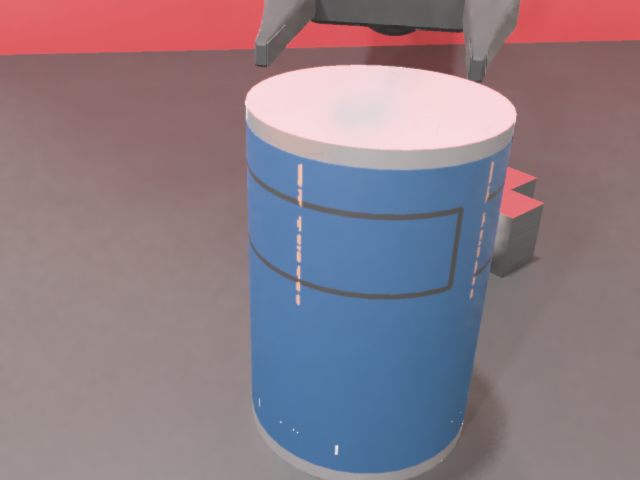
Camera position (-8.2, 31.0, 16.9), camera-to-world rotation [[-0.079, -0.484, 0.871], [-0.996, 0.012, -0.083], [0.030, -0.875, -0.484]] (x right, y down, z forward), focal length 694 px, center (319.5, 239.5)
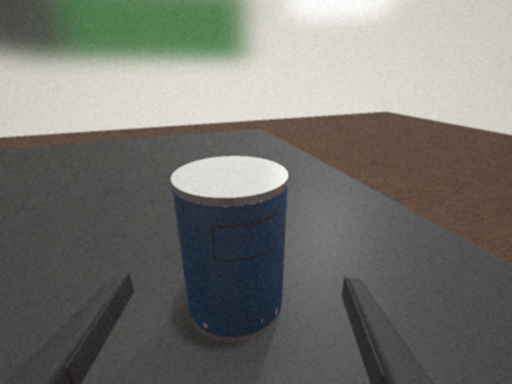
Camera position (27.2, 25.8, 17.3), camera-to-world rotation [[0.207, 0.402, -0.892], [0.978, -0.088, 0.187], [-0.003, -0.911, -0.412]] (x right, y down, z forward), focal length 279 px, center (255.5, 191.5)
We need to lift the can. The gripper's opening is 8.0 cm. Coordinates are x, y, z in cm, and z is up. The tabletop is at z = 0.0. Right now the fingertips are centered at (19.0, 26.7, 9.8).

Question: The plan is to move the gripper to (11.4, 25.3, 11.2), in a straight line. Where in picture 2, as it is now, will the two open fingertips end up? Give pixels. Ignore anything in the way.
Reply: (126, 179) and (261, 180)

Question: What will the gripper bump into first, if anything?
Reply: The can

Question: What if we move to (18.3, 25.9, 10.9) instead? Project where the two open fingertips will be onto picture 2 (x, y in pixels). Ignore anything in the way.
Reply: (106, 249) and (316, 252)

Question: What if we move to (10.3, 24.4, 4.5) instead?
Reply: (133, 260) and (243, 262)

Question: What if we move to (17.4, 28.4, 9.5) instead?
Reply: (178, 257) and (358, 260)

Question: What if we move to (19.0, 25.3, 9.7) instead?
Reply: (91, 289) and (306, 293)
